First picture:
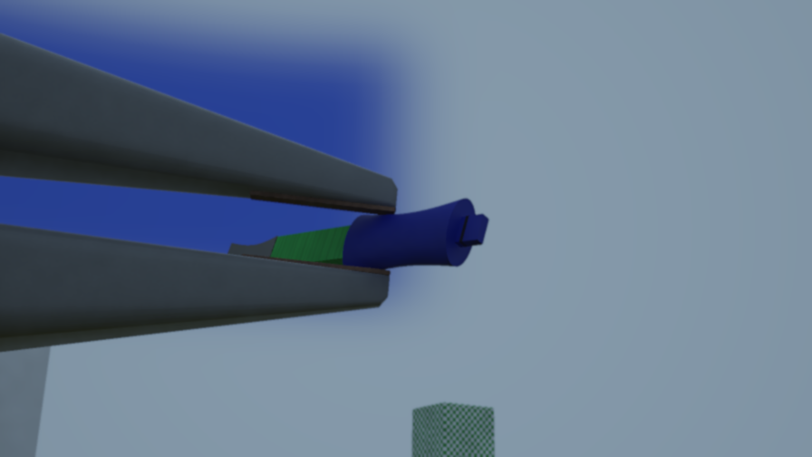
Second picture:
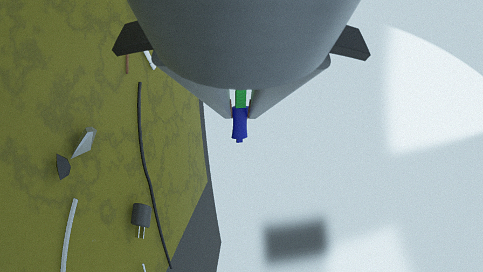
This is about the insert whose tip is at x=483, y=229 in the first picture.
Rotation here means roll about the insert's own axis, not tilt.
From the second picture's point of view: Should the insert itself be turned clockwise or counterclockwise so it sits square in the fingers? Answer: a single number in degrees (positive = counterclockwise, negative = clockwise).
-15
